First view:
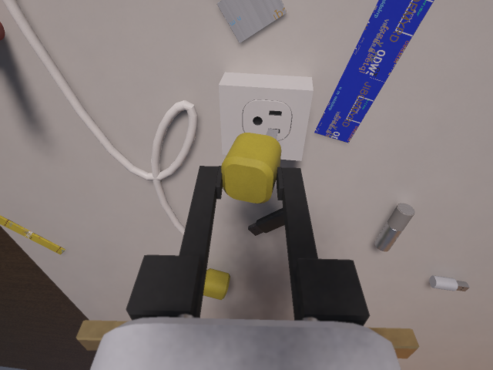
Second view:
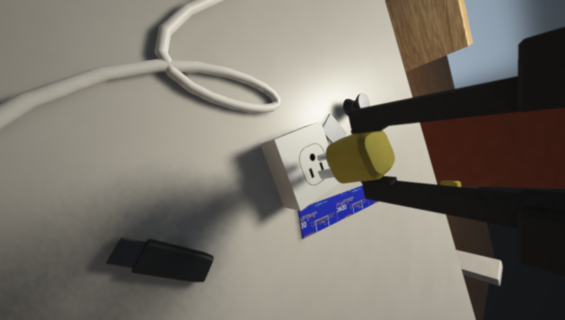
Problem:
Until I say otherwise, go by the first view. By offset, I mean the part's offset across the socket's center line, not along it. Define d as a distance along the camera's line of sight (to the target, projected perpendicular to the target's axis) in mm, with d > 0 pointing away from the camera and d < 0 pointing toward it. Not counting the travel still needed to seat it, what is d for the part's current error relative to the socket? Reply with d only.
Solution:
4.6
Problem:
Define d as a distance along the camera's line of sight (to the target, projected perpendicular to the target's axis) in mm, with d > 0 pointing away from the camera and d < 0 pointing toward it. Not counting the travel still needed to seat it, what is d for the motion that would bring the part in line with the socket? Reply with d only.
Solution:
-4.6
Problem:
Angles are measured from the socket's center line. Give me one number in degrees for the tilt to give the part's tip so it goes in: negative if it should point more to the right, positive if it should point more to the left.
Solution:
+8°
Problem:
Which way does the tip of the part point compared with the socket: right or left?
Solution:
Right
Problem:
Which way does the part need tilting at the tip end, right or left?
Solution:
Left
